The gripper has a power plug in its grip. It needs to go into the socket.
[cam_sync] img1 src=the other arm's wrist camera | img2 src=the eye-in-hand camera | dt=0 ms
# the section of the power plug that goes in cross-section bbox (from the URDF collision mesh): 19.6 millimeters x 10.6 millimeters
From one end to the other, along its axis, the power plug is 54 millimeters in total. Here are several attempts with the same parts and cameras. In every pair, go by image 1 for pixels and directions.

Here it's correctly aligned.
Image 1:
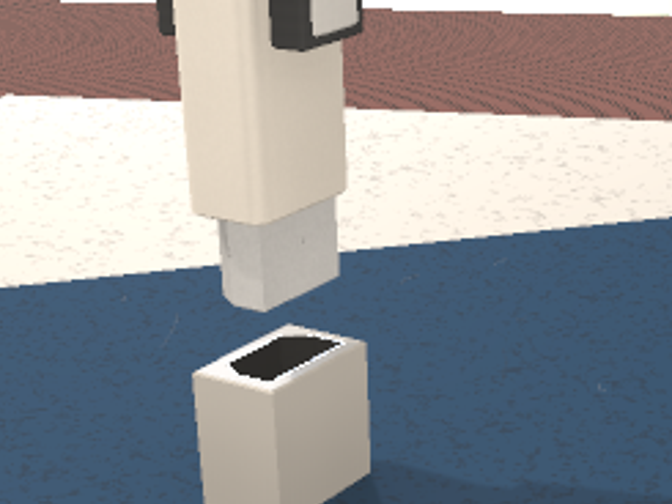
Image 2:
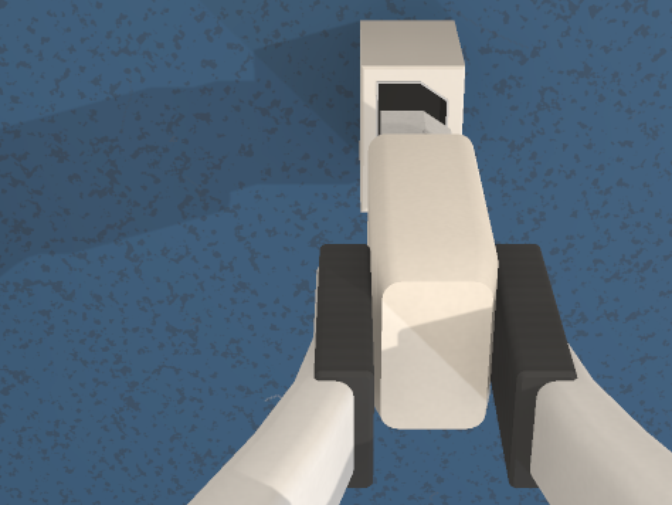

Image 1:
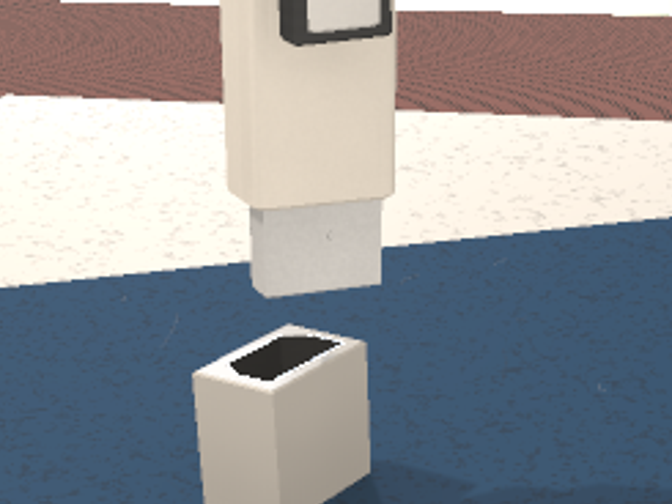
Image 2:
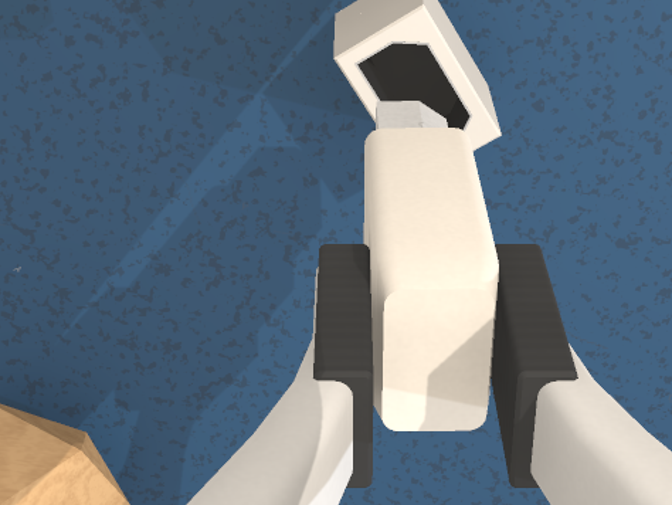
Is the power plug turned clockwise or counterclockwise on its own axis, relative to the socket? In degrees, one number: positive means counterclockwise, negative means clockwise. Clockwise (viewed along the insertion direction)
-31.8
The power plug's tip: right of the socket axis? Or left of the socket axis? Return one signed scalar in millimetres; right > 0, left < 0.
5.7
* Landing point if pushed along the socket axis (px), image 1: (315, 353)

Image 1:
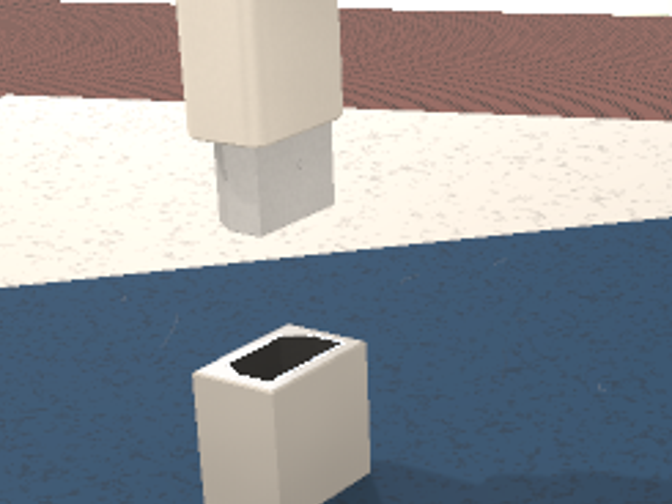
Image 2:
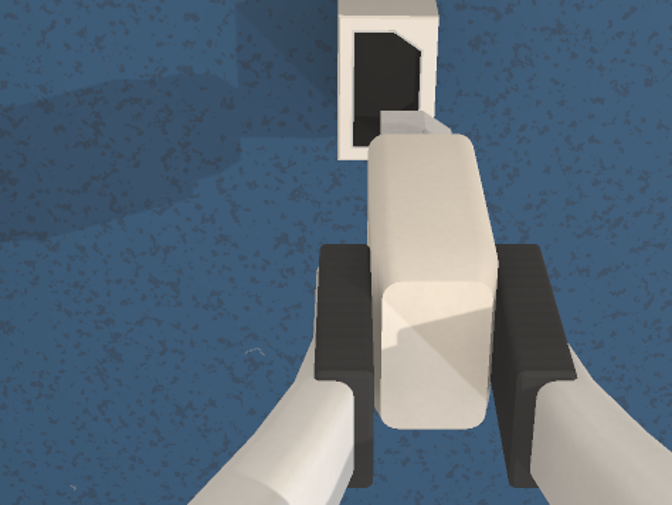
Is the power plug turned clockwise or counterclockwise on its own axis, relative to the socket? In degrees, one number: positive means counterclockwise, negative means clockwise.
0.6
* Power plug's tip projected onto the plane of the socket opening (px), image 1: (280, 341)
